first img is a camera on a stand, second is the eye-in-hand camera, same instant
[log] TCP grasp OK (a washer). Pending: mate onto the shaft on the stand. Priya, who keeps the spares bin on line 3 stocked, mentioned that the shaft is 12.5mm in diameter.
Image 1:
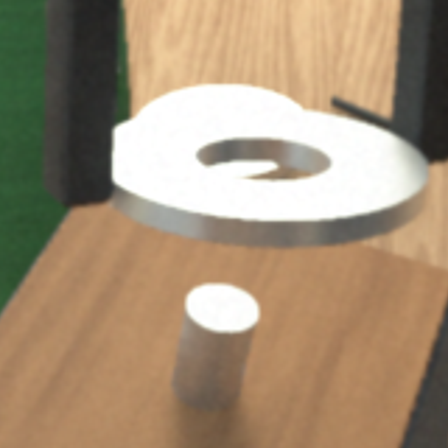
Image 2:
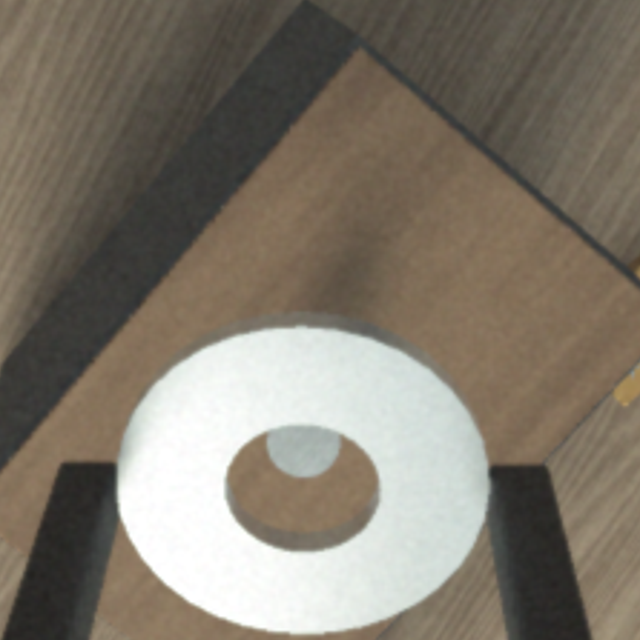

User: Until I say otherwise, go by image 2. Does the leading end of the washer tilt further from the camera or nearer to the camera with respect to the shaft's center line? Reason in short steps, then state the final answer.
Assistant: If it were straight, the washer would be seen about 19° from end-on
It's seen about 35° from end-on
Its back end leans 35 - 19 = 16° further from the camera, so its leading end points nearer to the camera
Answer: nearer
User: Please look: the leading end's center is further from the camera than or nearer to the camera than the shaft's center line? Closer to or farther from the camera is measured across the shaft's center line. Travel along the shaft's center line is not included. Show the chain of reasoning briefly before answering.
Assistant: Image 2: leading end at (302, 470), shaft at (303, 442)
Image 1: leading end at (262, 186), shaft at (222, 307)
Let g be the gap along the axis, d the offset away from image 2's camera, and s the offset to the right in image 2
s ≈ 0.2 mm
In image 2 it looks 4.2 mm out along the axis: 0.3 g + 0.95 d = 4.2
In image 1 it looks 20.6 mm out along the axis: 0.79 g + 0.54 d - 0.29 s = 20.6
Solving: g = 29.5 mm, d = -4.9 mm
Answer: nearer
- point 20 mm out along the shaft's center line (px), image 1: (242, 215)
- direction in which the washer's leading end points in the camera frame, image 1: [-0.07, 0.95, 0.32]
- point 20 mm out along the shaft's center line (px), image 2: (300, 481)
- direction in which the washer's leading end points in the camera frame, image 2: [0.04, -0.45, 0.89]
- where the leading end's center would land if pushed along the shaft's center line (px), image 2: (306, 414)
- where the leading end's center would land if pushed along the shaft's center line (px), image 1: (231, 326)
